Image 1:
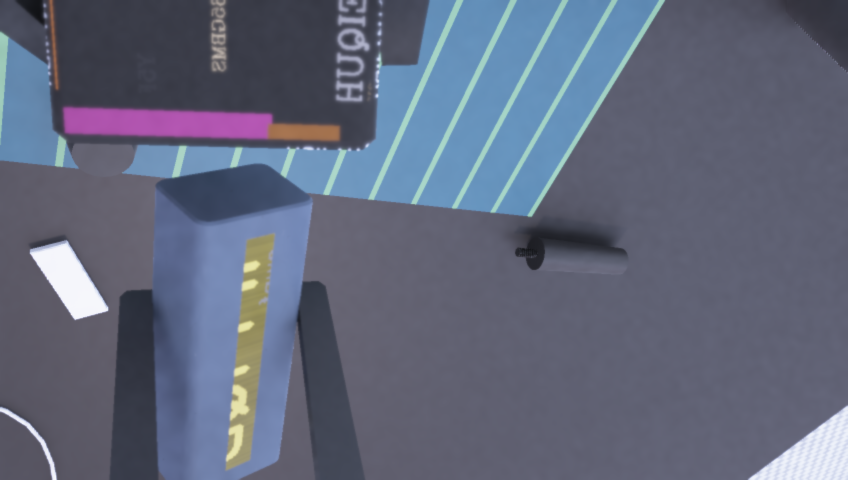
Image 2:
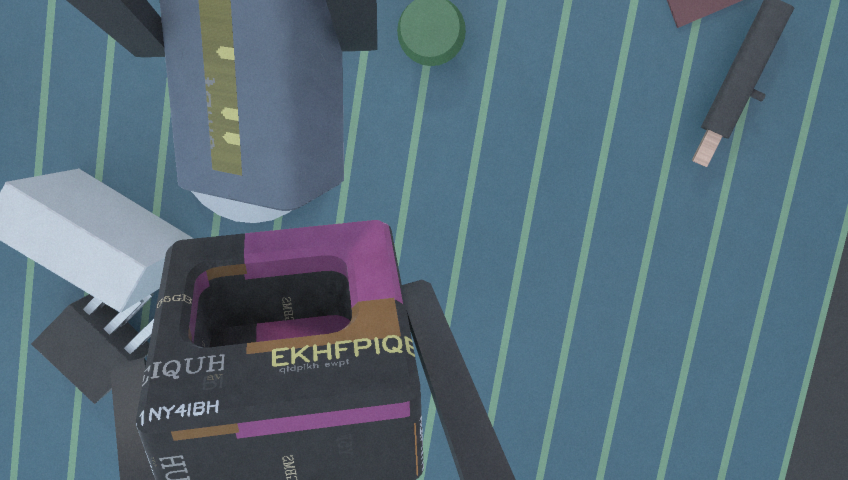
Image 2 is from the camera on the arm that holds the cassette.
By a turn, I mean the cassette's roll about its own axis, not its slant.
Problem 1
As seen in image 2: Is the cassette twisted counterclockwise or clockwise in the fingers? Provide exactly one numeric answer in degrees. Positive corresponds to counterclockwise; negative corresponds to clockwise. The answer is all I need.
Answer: -26
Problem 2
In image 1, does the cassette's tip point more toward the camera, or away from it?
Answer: toward
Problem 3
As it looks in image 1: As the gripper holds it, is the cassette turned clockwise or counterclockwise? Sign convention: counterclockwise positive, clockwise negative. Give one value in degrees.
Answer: 26
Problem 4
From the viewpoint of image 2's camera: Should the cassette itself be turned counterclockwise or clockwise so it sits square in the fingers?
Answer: counterclockwise
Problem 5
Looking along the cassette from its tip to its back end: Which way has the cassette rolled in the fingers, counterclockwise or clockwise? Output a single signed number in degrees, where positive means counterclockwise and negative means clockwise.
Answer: 26
